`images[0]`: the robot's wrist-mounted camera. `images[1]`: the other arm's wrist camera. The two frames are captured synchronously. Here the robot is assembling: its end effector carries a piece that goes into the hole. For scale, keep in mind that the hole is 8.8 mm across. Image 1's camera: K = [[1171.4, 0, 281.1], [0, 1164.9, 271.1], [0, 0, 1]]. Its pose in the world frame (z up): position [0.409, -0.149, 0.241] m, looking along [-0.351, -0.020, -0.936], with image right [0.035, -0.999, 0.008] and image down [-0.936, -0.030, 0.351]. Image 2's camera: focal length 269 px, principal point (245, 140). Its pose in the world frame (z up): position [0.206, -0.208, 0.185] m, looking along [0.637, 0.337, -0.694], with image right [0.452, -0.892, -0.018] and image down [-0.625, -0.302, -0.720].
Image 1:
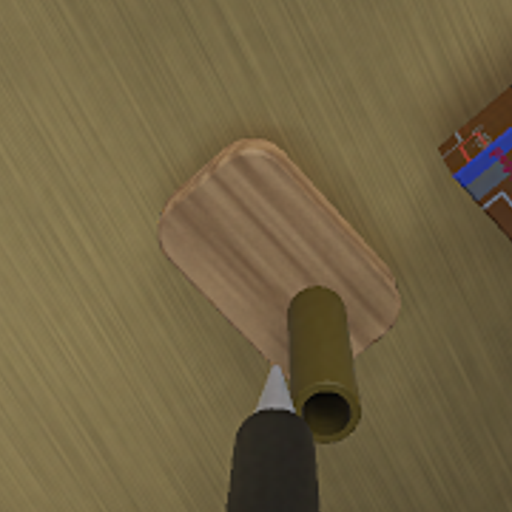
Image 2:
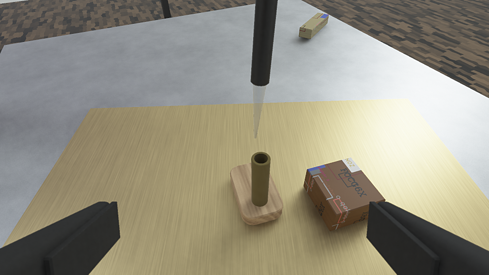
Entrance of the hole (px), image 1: (326, 413)
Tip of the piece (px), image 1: (275, 369)
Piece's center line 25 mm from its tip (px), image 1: (275, 414)
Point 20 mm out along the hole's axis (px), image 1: (331, 471)
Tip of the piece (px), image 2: (255, 137)
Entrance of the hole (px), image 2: (260, 158)
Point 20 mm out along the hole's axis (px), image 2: (261, 135)
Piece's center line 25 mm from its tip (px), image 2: (258, 103)
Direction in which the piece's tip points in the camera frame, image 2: [-0.05, 0.82, 0.57]
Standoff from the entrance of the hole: 5 mm
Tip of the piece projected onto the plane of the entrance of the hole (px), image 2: (255, 143)
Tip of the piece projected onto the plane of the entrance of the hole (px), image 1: (275, 357)
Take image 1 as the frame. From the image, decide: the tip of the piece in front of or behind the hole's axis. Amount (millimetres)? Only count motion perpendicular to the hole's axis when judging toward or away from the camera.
11 mm in front
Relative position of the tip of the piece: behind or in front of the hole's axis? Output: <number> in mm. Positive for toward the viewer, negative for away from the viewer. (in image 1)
11
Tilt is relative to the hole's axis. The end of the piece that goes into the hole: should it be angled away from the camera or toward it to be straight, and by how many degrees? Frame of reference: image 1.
Toward the camera, 10°
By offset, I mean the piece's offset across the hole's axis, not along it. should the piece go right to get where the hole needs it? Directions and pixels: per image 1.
yes
